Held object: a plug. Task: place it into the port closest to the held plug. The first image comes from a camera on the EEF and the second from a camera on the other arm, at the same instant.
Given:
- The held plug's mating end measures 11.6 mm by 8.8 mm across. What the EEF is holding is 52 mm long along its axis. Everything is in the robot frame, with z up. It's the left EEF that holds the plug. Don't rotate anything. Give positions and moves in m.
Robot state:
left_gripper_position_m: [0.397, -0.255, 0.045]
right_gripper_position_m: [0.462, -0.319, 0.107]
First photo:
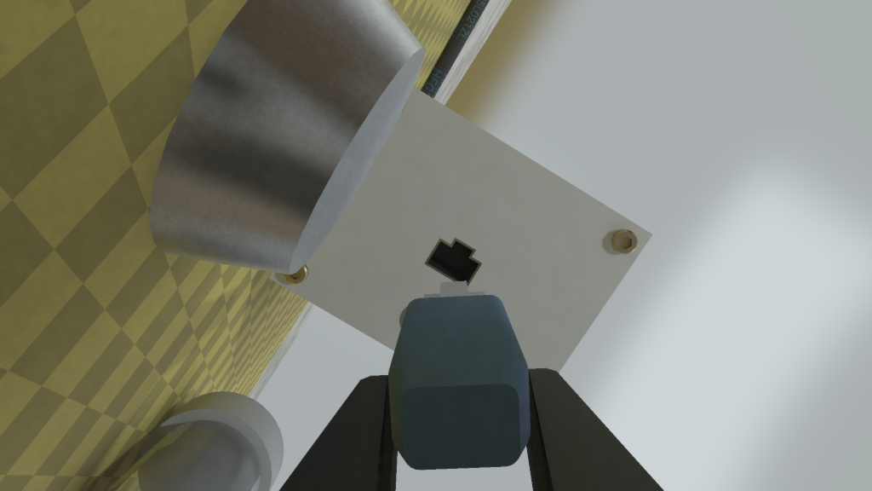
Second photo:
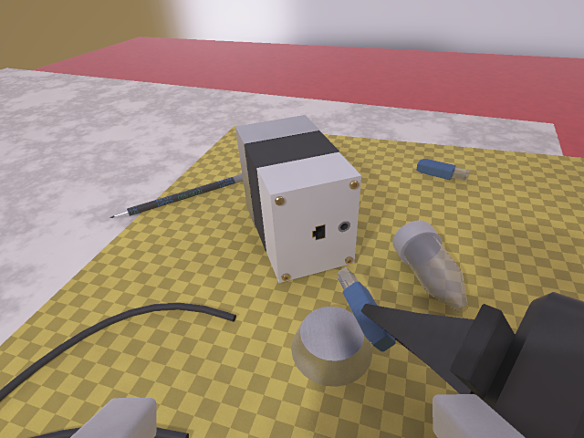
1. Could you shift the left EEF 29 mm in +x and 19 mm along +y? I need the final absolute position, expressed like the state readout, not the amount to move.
[0.426, -0.236, 0.045]
